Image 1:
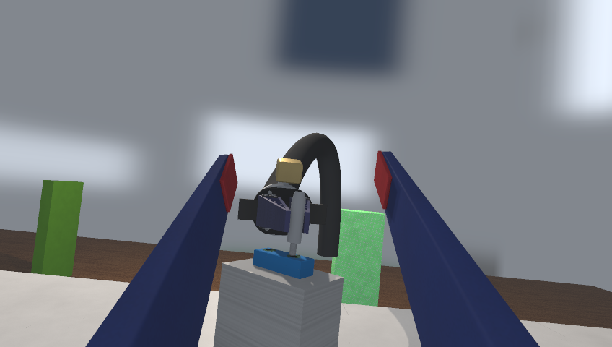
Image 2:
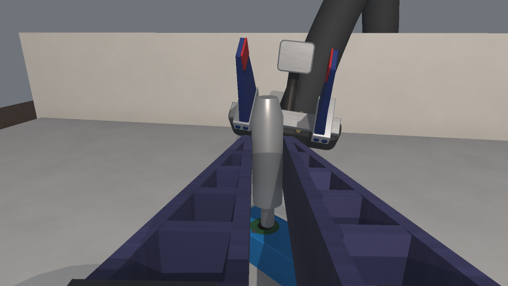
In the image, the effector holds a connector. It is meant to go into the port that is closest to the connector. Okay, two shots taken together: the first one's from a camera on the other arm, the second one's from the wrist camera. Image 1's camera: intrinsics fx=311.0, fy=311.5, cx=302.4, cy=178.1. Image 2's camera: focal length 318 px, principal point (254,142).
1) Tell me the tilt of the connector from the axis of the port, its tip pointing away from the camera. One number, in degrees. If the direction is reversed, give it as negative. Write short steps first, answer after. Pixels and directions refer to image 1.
If it were straight, the connector would be seen about 79° from end-on
It's seen about 79° from end-on
Its upper end leans 79 - 79 = 0°
Final answer: 0
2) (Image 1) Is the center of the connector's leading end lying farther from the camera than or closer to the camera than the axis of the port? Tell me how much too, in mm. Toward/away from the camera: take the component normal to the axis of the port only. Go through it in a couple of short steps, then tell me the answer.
Image 1: tip at (292,255), port at (293,256)
Image 2: tip at (267,225), port at (264,225)
Let g be the gap along the axis, d the offset away from image 1's camera, and s the offset to the right in image 1
s ≈ -1.3 mm
In image 1 it looks 0.4 mm out along the axis: 0.98 g + 0.2 d = 0.4
In image 2 it looks 0.2 mm out along the axis: 0.84 g - 0.54 d + 0.07 s = 0.2
Solving: g = 0.4 mm, d = 0.1 mm
Final answer: 0.1 mm farther
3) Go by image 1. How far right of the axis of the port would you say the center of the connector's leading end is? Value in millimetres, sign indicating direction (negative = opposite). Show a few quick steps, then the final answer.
Tip at (292,255), port at (293,256)
Gap along the axis ≈ 0.4 mm
Pushed straight in, it lands at (292,256)
Its miss has a component of 1.6 px left
Scale that way ≈ 1.21 px/mm
Offset = 1.6 / 1.21 = 1.3 mm
Final answer: -1.3
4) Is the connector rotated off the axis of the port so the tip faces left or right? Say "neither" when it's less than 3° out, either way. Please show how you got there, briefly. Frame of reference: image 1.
Tip at (292,255)
50 mm back along its center line: (299,195)
If it were straight, that would be at (298,195)
The difference has a component of 1.2 px right
At about 1.2 px/mm, that's 1.2 / 1.2 = 1.0 mm
Its upper end leans asin(1.0 / 50) = 1° that way, so its tip points left
Final answer: neither
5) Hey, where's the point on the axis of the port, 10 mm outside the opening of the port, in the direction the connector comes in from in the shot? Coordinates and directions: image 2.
(264,204)
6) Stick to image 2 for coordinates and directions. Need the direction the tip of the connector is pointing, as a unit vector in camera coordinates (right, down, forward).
[0.02, 0.95, 0.31]
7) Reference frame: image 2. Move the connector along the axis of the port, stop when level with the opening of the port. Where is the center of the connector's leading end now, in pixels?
(267,226)
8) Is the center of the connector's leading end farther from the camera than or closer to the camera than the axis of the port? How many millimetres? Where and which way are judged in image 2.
0.2 mm closer
